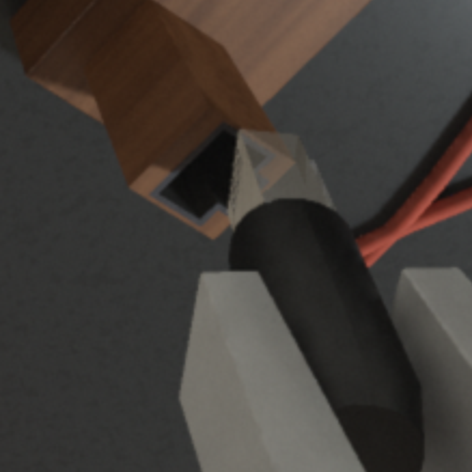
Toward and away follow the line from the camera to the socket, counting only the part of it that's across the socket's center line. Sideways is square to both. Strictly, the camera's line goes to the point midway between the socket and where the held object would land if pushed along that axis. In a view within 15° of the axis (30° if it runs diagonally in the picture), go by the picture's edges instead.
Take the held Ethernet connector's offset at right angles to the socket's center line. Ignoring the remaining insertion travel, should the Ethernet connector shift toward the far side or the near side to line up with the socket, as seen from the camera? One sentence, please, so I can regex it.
It should shift toward the far side.
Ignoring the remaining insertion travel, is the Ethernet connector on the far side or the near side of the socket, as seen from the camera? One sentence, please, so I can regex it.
It is on the near side.
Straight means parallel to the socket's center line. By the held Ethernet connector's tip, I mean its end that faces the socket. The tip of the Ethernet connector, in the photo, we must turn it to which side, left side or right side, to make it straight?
left
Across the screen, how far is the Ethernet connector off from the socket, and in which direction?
5.5 mm to the right
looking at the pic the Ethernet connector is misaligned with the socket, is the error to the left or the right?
to the right
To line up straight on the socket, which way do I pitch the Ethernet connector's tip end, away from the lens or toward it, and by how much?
Toward the lens, 8.1°
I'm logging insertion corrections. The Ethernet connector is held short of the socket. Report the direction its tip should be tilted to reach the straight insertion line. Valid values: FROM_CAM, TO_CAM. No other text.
TO_CAM
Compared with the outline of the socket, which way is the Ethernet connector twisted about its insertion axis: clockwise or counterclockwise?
It's twisted counterclockwise.
